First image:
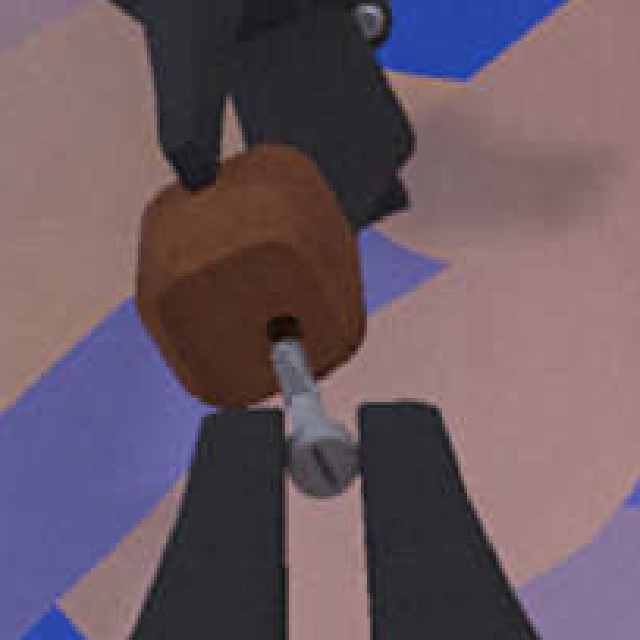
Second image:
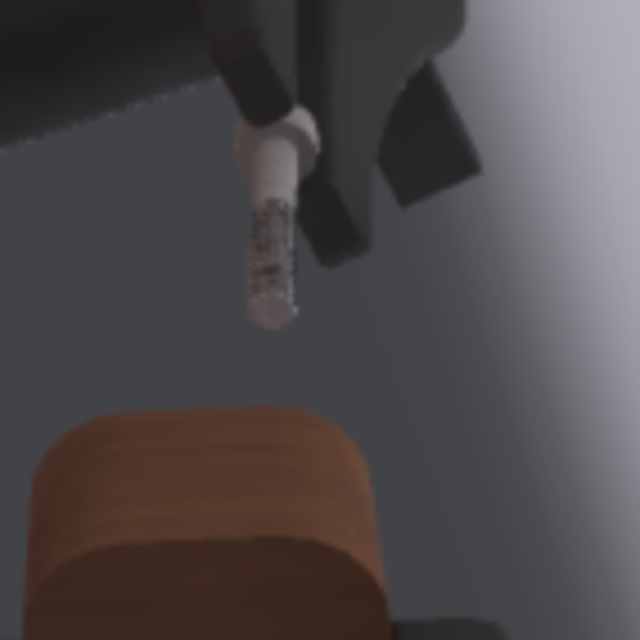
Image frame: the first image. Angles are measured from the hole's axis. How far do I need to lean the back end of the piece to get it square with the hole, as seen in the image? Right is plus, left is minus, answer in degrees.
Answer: -7°

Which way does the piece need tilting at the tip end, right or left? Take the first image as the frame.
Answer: Right

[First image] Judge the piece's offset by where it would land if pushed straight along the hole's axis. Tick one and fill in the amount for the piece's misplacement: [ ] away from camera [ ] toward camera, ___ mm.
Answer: Toward camera, 8.1 mm

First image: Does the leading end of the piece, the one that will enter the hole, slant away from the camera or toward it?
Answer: away
